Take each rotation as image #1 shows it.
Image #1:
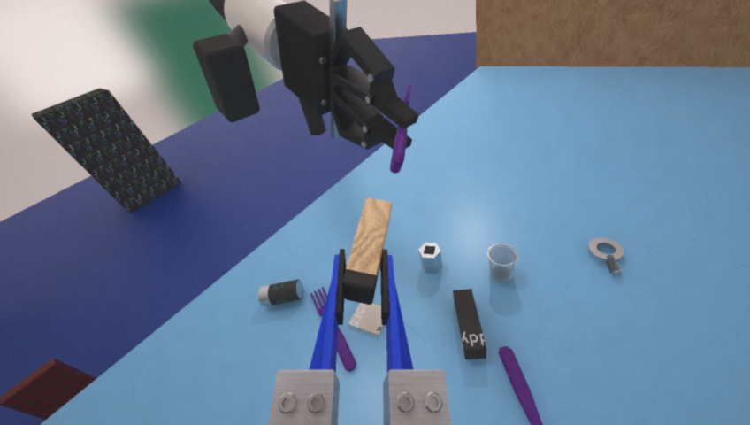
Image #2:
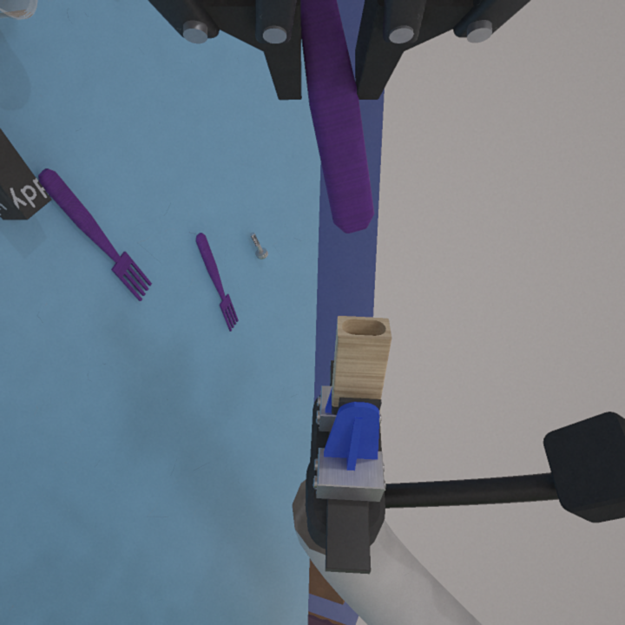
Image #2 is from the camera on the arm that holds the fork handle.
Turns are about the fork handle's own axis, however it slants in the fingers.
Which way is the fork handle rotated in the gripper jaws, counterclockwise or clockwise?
Clockwise
